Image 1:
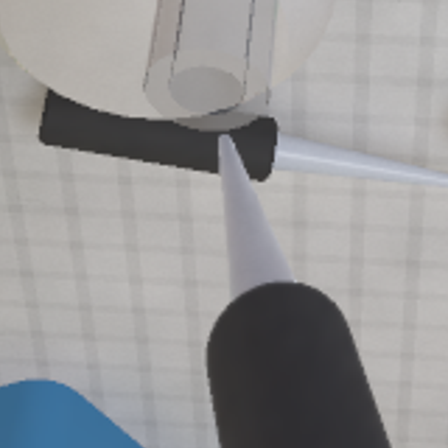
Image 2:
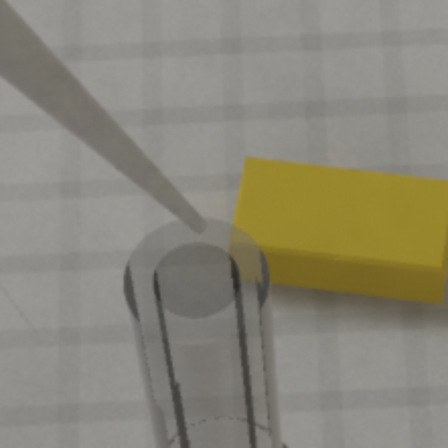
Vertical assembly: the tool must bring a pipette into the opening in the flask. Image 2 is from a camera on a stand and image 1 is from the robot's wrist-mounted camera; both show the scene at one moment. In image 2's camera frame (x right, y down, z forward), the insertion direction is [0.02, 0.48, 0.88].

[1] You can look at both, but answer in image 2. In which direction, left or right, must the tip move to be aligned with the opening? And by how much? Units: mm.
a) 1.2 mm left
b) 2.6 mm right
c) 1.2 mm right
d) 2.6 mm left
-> a
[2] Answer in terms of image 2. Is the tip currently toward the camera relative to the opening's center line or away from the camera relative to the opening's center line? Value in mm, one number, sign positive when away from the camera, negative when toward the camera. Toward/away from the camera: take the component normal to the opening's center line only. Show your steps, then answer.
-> Image 2: tip at x=202, y=227, opening at x=196, y=280
Image 1: tip at x=224, y=140, opening at x=206, y=90
Let g be the gap along the axis, d the offset away from image 2's camera, and s the offset to the right in image 2
s ≈ 1.2 mm
In image 2 it looks 5.0 mm out along the axis: 0.49 g + 0.87 d = 5.0
In image 1 it looks 5.0 mm out along the axis: 0.8 g - 0.12 d + 0.59 s = 5.0
Solving: g = 5.7 mm, d = 2.5 mm
Final answer: 2.5
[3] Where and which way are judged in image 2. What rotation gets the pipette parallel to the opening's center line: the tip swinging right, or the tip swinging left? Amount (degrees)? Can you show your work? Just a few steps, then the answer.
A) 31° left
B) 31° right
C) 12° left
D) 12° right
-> Tip at x=202, y=227
20 mm back along its center line: x=73, y=106
If it were straight, that would be at x=188, y=115
The difference has a component of 114.2 px left
At about 11.1 px/mm, that's 114.2 / 11.1 = 10.3 mm
Its rear end leans asin(10.3 / 20) = 31° that way, so its tip points right
Final answer: A
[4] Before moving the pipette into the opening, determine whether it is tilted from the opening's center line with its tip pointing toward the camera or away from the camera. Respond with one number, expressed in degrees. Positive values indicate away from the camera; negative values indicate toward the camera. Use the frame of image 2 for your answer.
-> -16
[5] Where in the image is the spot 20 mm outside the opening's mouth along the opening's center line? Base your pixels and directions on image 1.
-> x=186, y=249
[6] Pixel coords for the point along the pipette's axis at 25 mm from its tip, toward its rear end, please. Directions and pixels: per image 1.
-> x=250, y=239
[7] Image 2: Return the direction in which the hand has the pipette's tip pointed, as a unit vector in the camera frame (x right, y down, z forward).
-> [0.56, 0.54, 0.63]
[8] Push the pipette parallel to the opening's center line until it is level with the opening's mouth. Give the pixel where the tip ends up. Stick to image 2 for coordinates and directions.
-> x=205, y=256
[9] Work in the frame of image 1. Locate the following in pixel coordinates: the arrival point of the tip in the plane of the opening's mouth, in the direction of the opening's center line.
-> x=229, y=97
